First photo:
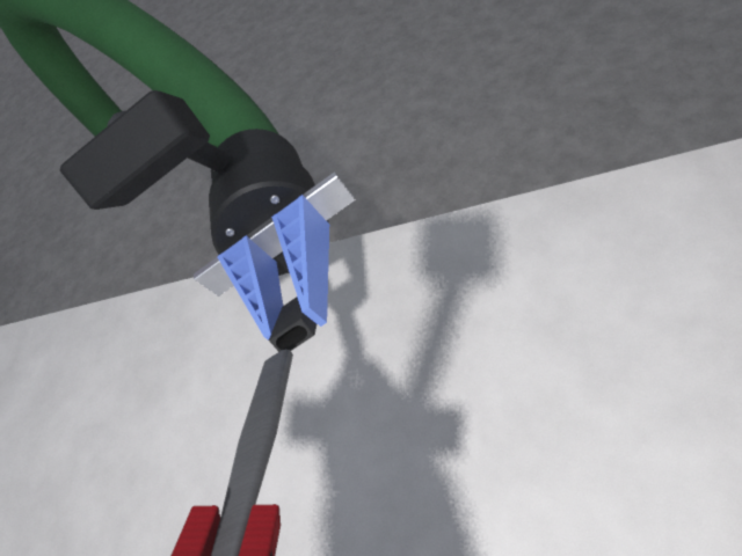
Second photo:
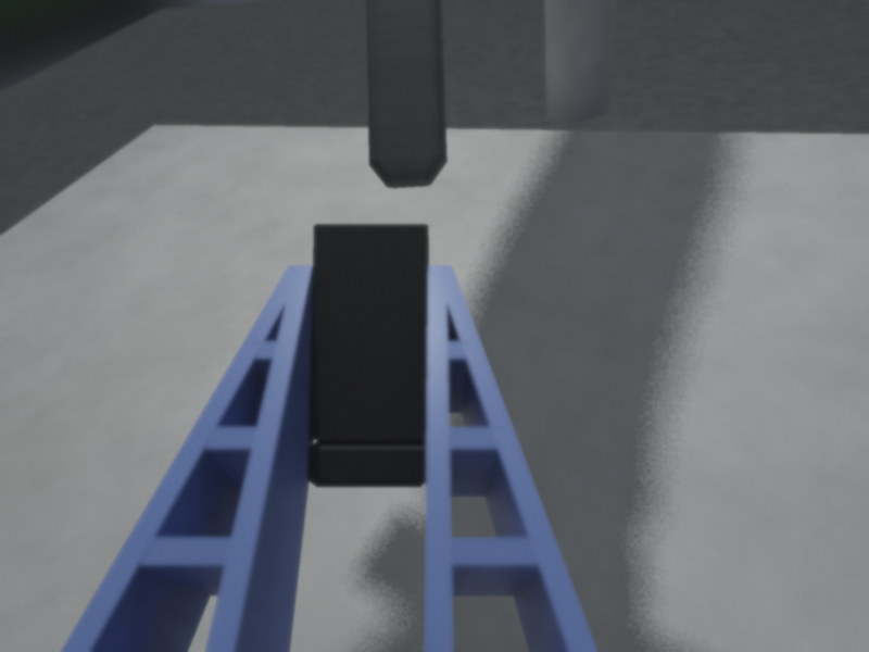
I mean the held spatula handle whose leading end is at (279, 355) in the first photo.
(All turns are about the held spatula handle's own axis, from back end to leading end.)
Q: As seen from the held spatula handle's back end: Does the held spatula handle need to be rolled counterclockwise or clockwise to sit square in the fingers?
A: Clockwise
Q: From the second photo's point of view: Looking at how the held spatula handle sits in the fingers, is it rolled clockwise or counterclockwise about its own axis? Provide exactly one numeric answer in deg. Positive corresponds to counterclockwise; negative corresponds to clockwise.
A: -30.6
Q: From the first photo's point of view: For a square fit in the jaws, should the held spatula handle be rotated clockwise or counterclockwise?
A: Clockwise
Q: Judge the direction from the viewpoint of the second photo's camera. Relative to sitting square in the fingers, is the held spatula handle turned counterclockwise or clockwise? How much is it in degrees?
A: 30.6° clockwise
